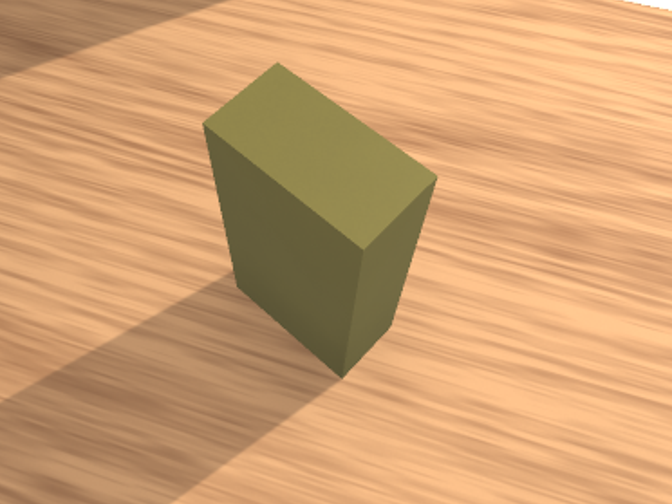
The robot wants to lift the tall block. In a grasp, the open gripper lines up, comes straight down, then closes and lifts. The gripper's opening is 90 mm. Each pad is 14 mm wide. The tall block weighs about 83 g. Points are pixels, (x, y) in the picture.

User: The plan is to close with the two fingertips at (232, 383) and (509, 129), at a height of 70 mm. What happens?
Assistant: It's held firmly, and lifts cleanly.
